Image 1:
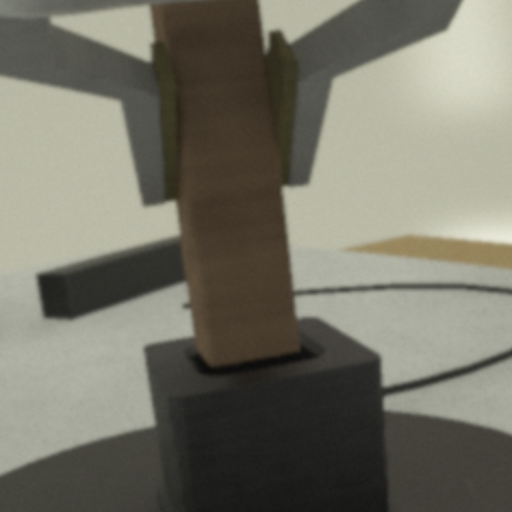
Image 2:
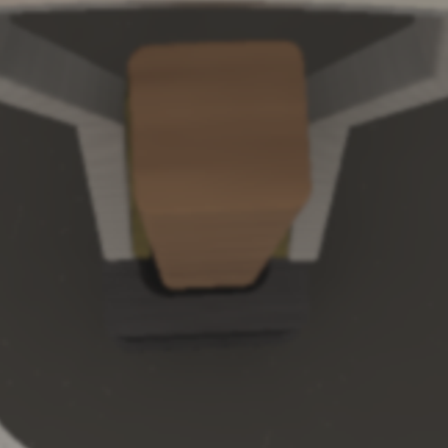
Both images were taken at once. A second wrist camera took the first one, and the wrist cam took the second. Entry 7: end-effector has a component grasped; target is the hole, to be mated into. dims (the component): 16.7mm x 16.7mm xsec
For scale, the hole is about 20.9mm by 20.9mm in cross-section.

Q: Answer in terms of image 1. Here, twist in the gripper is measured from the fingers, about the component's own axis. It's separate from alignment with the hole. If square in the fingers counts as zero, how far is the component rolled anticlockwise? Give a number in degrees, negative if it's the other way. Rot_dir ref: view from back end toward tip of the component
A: 3
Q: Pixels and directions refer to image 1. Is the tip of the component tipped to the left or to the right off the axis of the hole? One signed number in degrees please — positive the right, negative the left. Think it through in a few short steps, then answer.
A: Tip at (246, 348)
50 mm back along its center line: (211, 74)
If it were straight, that would be at (211, 74)
The difference has a component of 0.1 px to the left
At about 5.73 px/mm, that's 0.1 / 5.73 = 0.0 mm
Its back end leans asin(0.0 / 50) = 0° that way
Answer: 0
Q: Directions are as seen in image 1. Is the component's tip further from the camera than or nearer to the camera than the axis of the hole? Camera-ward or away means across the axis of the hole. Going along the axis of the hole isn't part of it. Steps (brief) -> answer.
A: Tip at (246, 348), hole at (252, 350)
Gap along the axis ≈ 0.2 mm
Pushed straight in, it lands at (246, 349)
Its miss has a component of 2.3 px further from the camera
Scale that way ≈ 1.48 px/mm
Offset = 2.3 / 1.48 = 1.6 mm
Answer: Further
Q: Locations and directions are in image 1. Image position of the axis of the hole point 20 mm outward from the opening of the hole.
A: (239, 242)
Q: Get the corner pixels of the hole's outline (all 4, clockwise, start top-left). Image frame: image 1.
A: (186, 347), (289, 329), (325, 354), (207, 376)
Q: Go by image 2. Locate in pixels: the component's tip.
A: (207, 239)
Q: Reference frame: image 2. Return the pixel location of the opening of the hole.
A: (202, 230)
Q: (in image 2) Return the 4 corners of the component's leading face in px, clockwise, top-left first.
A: (158, 196), (251, 192), (256, 284), (163, 288)
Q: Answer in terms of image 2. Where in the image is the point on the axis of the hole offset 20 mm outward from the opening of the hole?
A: (204, 211)
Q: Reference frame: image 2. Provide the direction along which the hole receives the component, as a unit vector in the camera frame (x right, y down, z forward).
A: [0.00, -0.08, 1.00]
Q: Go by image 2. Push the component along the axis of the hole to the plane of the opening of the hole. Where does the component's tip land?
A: (207, 239)
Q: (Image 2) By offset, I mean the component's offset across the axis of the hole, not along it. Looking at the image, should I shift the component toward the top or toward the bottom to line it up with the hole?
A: Shift it toward the top of the image.
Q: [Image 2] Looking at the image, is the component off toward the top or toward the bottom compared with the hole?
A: It's off toward the bottom of the image.
